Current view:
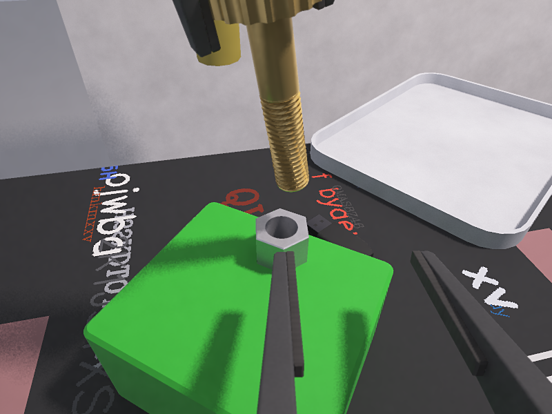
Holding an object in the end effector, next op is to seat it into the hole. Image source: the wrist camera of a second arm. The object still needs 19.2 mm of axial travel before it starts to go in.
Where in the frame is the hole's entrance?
(281,227)
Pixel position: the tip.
(292,181)
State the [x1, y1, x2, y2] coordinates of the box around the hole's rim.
[265, 216, 297, 238]
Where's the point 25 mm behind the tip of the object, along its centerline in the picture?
(284,123)
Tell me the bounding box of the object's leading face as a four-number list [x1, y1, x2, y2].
[276, 169, 308, 192]
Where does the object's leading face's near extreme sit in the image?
(292,192)
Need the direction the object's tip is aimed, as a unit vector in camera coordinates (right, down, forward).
[0.14, 0.66, 0.74]
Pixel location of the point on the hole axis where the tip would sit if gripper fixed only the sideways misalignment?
(282,187)
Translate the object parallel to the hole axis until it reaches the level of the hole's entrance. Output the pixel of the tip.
(291,220)
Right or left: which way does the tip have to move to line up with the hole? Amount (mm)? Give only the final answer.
3.7 mm left
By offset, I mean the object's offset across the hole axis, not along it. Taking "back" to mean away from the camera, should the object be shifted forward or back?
forward
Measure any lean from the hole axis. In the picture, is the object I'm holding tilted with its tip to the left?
No
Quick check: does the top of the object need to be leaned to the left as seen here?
No.
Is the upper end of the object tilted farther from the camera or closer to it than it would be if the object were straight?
closer
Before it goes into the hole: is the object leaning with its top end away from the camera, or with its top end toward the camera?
toward
